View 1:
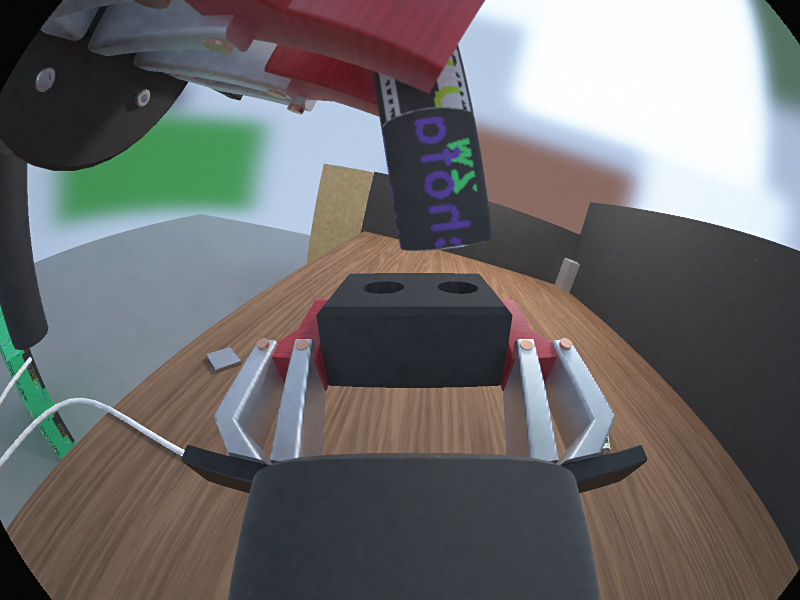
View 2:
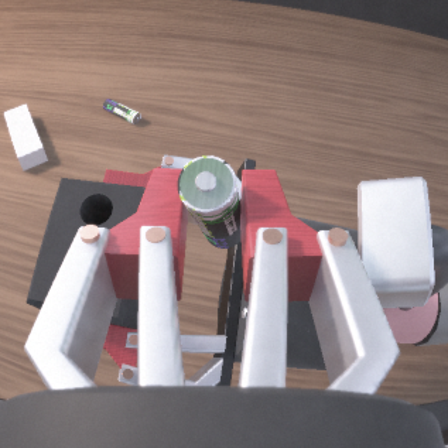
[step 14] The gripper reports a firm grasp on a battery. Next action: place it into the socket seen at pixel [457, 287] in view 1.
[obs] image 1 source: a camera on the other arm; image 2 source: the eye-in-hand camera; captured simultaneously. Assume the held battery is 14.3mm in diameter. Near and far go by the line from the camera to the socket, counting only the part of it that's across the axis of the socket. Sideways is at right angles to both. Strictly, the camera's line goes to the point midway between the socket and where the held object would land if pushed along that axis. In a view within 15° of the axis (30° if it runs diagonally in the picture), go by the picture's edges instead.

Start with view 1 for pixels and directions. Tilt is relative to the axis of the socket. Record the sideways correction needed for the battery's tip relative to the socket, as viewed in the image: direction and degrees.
Left, 9°

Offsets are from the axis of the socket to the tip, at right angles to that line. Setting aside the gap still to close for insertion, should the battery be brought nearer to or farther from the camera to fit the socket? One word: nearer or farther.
farther

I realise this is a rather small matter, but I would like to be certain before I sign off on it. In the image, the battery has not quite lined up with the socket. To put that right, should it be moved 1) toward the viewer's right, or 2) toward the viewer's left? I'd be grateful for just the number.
1

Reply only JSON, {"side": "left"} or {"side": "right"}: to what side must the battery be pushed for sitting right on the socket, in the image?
{"side": "right"}

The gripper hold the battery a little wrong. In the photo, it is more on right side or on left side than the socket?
Left side
